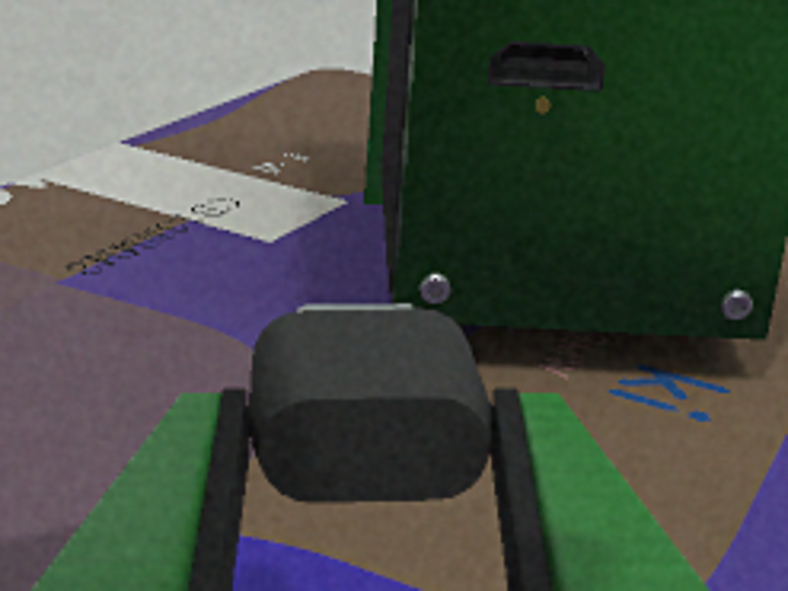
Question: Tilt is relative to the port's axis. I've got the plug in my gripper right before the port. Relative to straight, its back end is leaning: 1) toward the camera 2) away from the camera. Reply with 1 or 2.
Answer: 1
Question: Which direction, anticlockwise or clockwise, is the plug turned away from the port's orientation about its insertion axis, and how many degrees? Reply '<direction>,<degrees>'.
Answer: anticlockwise,4
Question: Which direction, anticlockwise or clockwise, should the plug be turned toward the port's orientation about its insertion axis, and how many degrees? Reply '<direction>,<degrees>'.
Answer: clockwise,4
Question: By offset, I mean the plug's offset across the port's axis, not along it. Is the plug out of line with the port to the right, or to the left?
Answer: left
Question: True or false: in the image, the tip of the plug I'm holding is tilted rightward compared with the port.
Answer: False
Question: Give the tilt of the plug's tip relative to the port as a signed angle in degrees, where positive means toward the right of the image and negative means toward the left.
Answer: -4°
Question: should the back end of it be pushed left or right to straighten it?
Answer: left
